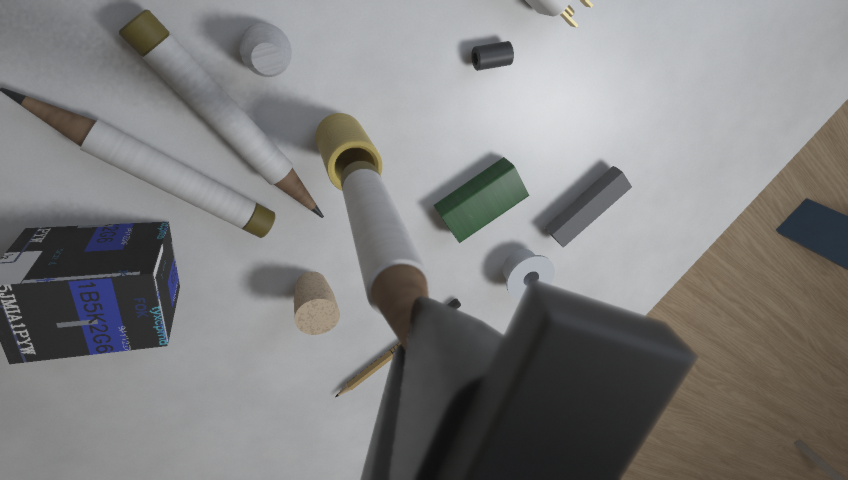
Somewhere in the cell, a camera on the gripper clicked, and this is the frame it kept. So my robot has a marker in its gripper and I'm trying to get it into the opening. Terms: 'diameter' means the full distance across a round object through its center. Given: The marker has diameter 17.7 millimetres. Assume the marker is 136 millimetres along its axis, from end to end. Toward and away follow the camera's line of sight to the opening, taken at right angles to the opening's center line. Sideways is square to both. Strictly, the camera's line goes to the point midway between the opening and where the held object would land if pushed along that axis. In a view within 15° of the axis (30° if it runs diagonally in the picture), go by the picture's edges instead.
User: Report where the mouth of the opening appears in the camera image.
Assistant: [355, 168]
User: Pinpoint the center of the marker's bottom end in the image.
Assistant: [360, 179]
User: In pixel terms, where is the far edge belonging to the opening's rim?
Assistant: [363, 184]
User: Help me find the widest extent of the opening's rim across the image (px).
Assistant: 41
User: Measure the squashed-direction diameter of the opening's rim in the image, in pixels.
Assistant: 38
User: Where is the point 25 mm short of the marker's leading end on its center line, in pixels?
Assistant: [367, 198]
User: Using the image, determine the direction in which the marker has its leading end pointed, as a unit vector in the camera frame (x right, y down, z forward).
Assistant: [-0.22, -0.40, 0.89]
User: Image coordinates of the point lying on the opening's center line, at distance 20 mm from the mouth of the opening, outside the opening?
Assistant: [363, 183]
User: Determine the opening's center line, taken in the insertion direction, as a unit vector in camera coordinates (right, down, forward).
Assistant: [-0.29, -0.48, 0.83]
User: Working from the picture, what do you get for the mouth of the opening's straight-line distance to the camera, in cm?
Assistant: 25.3 cm
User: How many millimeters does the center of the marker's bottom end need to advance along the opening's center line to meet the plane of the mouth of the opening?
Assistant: 31.1 mm
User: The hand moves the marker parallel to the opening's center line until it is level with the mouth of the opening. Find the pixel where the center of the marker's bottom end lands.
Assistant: [348, 156]
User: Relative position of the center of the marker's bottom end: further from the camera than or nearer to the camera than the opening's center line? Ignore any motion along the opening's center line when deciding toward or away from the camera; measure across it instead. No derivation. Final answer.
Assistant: Nearer
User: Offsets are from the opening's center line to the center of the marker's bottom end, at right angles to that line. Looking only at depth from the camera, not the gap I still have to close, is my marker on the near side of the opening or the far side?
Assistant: It's on the near side.
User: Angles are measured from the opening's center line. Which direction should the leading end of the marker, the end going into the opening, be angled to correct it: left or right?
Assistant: left
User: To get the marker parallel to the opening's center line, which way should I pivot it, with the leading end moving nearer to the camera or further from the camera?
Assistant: Nearer
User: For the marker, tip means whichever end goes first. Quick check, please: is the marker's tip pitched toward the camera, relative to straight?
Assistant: No
